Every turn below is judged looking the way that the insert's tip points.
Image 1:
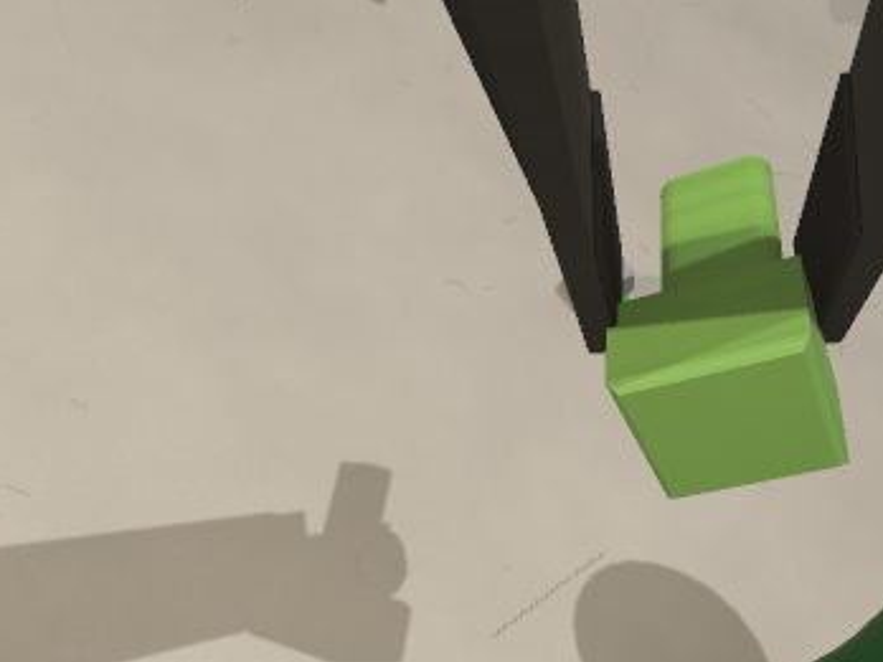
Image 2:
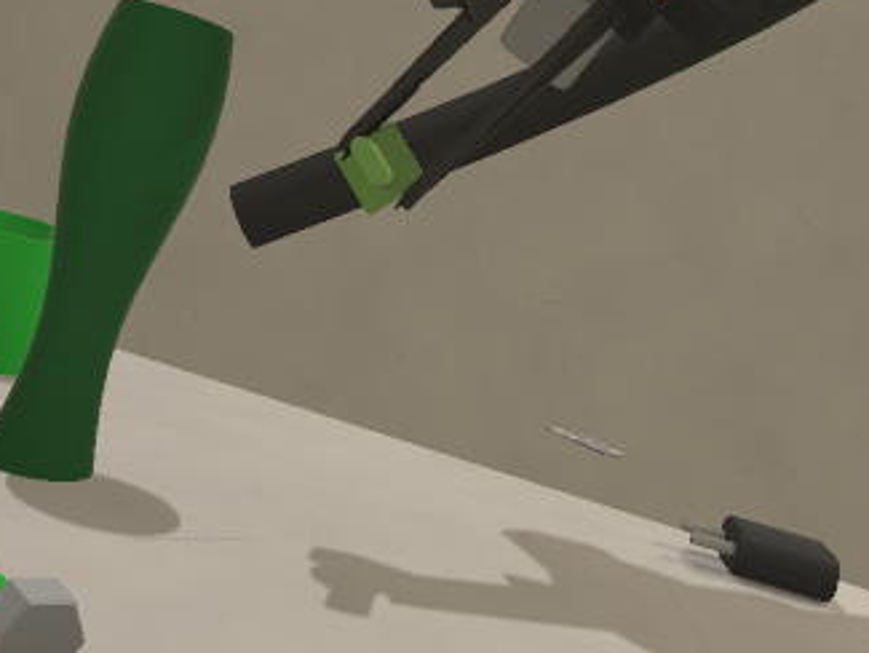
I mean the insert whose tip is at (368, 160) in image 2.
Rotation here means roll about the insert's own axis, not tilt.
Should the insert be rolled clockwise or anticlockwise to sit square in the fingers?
Clockwise
